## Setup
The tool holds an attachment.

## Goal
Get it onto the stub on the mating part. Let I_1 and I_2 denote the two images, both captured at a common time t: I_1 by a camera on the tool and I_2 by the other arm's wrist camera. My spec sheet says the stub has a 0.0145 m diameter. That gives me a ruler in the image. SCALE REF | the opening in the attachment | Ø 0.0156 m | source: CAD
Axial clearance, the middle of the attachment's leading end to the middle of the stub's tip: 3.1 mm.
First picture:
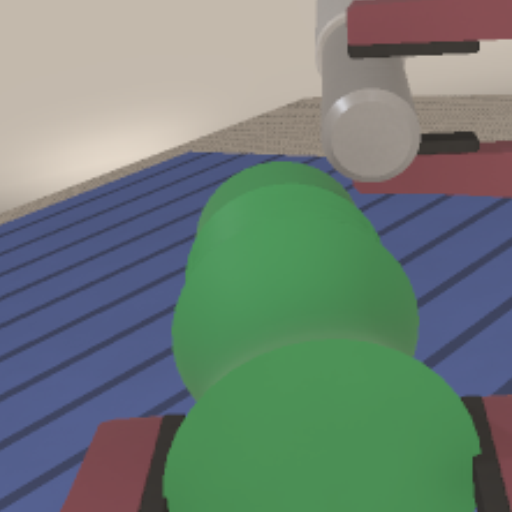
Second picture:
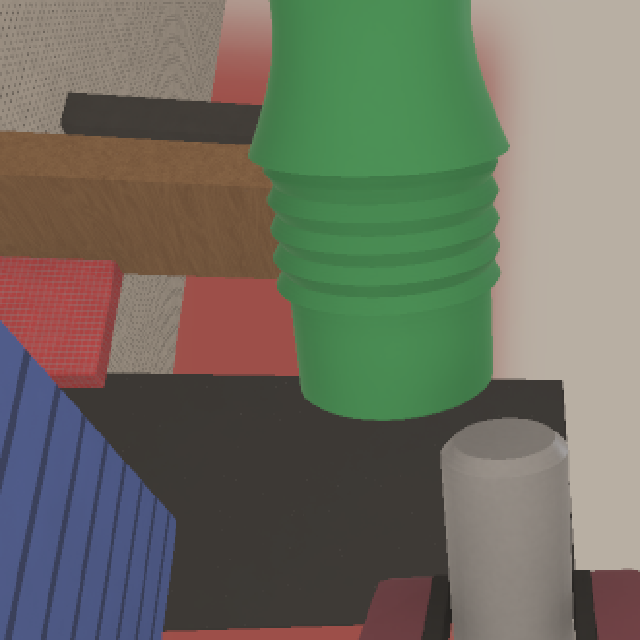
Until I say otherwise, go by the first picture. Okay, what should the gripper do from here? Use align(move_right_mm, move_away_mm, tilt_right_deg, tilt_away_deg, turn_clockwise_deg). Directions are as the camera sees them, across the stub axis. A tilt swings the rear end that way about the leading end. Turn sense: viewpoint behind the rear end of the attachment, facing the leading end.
align(13.1, -14.3, -6, 2, 0)
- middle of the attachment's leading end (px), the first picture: (279, 239)
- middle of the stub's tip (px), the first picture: (371, 139)
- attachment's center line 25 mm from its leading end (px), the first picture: (294, 317)
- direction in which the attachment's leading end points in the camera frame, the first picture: [-0.13, -0.26, 0.96]
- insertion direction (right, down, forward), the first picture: [-0.01, -0.30, 0.96]
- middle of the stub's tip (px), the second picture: (504, 437)
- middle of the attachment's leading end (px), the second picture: (397, 375)
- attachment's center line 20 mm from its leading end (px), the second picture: (387, 222)
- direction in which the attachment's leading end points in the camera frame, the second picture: [0.00, 0.93, 0.37]
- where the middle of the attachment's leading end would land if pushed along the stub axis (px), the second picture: (399, 398)
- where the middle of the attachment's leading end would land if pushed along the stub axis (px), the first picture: (280, 230)
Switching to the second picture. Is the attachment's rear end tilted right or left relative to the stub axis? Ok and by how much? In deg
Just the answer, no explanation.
1.0° right
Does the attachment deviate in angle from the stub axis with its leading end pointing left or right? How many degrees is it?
1.0° left
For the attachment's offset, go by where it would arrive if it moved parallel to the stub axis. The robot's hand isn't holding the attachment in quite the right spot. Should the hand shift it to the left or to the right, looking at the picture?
It should shift it to the right.
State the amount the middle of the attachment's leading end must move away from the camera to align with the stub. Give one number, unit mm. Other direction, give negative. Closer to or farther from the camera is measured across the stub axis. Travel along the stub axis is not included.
-15.1
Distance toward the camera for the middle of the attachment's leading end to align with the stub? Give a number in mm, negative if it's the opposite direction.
+15.1
